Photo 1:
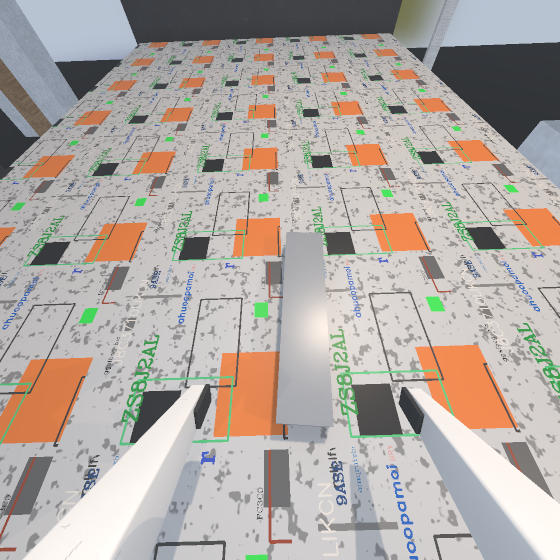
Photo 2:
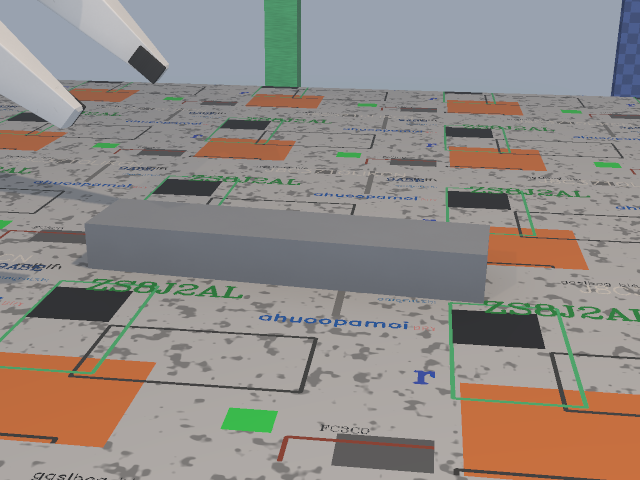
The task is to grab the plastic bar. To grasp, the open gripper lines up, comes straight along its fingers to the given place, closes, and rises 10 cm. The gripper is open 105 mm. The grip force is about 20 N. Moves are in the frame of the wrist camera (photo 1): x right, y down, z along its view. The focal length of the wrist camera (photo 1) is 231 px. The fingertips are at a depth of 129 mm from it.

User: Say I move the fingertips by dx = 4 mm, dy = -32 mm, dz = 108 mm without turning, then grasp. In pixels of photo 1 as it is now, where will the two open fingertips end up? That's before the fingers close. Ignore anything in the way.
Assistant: (246, 309) and (348, 310)

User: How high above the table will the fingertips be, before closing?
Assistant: 10 mm

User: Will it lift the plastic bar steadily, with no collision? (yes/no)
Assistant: yes

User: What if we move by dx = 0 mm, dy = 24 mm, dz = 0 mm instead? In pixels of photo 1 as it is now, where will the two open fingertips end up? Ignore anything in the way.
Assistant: (210, 433) and (399, 438)

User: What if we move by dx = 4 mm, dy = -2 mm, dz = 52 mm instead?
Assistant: (235, 358) and (370, 359)

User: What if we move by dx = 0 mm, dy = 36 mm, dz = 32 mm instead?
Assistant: (224, 420) and (375, 423)

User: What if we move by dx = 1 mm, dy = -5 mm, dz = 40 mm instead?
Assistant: (227, 359) and (372, 361)
